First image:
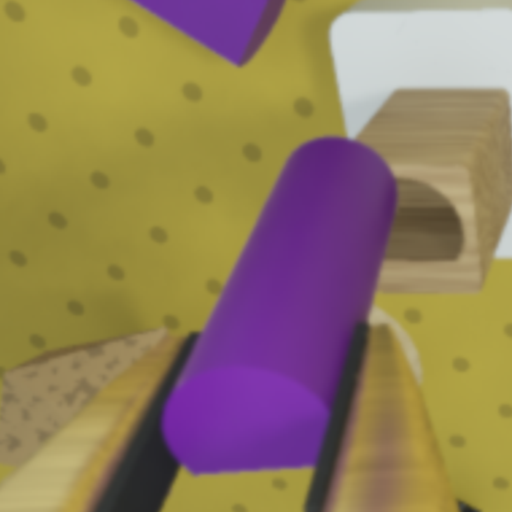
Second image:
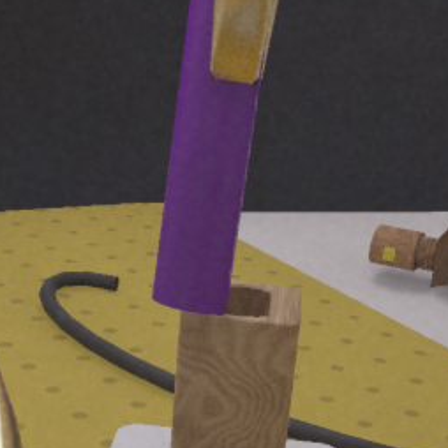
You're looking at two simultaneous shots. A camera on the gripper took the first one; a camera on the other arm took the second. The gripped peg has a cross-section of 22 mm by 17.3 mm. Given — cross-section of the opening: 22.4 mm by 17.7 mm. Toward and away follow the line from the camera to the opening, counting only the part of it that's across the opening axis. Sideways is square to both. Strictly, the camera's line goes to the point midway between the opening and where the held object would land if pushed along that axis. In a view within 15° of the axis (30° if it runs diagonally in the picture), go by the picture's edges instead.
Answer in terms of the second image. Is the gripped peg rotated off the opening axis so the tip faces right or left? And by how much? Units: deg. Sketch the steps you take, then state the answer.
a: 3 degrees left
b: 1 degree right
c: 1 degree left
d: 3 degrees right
Tip at [199, 303]
50 mm back along its center line: [230, 82]
If it were straight, that would be at [217, 83]
The difference has a component of 12.7 px right
At about 4.63 px/mm, that's 12.7 / 4.63 = 2.7 mm
Its tail end leans asin(2.7 / 50) = 3° that way, so its tip points left
Answer: a
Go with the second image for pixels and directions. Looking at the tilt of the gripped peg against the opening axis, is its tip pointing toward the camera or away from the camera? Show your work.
If it were straight, the gripped peg would be seen about 70° from end-on
It's seen about 79° from end-on
Its tail end leans 79 - 70 = 9° away from the camera, so its tip points toward the camera
Answer: toward
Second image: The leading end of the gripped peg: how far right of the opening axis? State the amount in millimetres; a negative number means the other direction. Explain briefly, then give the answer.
Tip at [199, 303], opening at [243, 299]
Gap along the axis ≈ 1.8 mm
Pushed straight in, it lands at [198, 310]
Its miss has a component of 43.6 px left
Scale that way ≈ 4.24 px/mm
Offset = 43.6 / 4.24 = 10.3 mm
Answer: -10.3
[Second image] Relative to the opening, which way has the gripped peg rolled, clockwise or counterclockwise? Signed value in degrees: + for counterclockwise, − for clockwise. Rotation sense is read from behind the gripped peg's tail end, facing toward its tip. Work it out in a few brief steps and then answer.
Across its tip, its midline runs from [162, 297] to [236, 309]
Matched to the opening, that would run from [162, 297] to [236, 309]
So it's rolled about 0°
Answer: 0
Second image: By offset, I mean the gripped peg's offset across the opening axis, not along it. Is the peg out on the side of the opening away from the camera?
No
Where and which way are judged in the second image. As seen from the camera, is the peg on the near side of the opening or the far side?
near
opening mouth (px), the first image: [406, 232]
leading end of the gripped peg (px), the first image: [339, 190]
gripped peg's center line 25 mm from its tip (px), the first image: [315, 256]
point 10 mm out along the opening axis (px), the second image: [247, 260]
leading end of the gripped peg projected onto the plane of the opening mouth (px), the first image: [342, 186]
